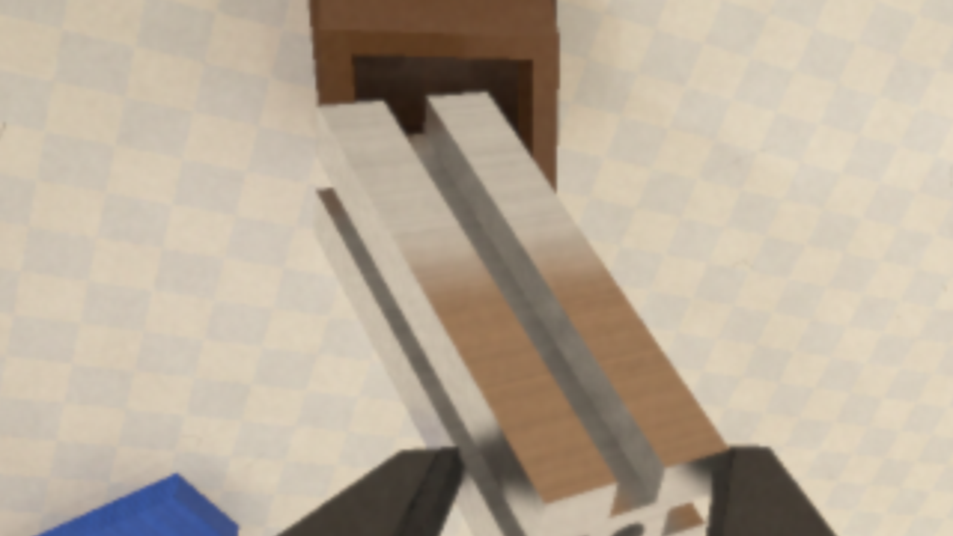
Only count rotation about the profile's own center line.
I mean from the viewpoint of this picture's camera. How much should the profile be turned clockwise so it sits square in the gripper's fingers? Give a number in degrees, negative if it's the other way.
-17

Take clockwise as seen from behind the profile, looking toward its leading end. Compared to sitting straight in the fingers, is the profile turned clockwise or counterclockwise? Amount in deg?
clockwise, 17°
